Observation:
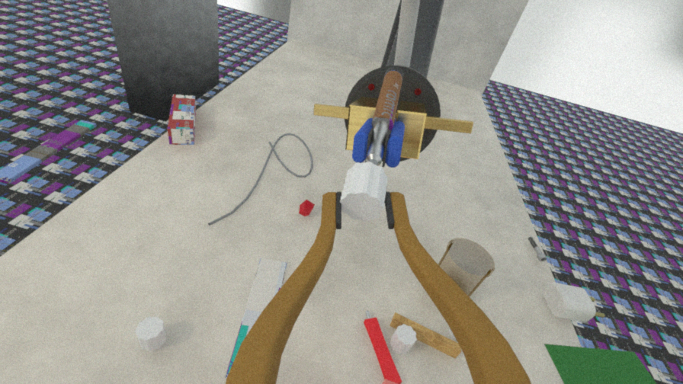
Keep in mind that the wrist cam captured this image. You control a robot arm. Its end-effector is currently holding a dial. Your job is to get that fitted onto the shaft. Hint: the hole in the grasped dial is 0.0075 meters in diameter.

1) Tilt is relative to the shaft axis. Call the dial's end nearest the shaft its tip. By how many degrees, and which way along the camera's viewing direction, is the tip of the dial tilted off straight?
3° toward the camera

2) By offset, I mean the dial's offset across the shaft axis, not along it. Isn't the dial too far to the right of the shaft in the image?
No

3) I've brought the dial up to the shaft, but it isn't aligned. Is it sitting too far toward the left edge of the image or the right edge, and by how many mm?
The left edge, 1.2 mm

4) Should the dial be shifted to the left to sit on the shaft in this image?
No

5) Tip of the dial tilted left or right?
Left

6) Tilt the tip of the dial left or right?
Right

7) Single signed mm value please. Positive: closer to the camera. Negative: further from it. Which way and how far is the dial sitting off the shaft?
-1.3

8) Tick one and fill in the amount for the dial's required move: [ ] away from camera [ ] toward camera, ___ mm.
Toward camera, 1.3 mm

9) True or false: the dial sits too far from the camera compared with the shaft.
True
